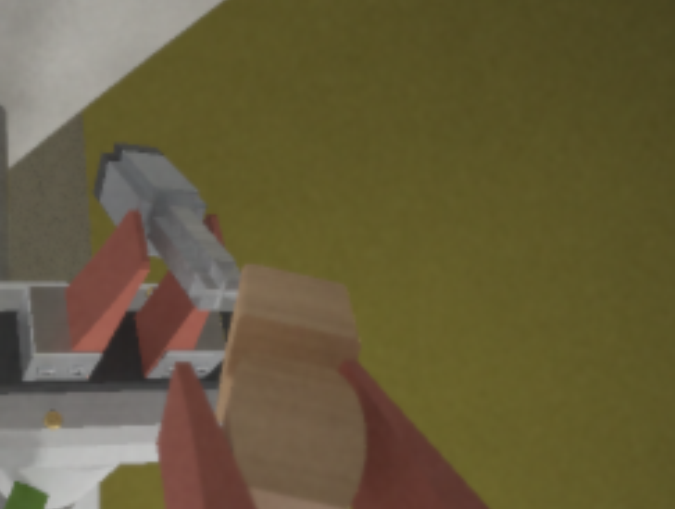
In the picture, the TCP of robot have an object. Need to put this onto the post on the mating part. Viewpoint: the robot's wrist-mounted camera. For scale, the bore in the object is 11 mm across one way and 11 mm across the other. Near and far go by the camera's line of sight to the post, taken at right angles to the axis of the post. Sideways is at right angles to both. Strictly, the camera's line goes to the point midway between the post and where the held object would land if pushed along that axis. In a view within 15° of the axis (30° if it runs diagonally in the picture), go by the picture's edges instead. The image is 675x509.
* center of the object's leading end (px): [285, 322]
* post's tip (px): [221, 291]
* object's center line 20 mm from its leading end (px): [286, 380]
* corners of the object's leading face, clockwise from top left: [243, 261], [349, 284], [321, 380], [223, 357]
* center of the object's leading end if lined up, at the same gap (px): [253, 335]
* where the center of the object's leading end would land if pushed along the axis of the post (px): [250, 280]

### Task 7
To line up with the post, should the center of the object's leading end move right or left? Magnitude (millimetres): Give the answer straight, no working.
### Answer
left, 5.6 mm

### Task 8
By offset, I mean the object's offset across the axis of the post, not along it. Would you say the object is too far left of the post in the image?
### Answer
No

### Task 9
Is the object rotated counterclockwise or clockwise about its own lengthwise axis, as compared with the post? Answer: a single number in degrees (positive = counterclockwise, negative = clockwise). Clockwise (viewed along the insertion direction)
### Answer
6

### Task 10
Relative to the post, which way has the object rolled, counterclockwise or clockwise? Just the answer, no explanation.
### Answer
counterclockwise

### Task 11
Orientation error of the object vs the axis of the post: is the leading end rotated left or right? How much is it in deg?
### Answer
right, 16°

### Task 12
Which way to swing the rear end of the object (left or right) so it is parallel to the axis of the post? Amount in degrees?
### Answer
right, 16°

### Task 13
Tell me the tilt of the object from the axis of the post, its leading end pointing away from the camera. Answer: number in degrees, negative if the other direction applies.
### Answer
26
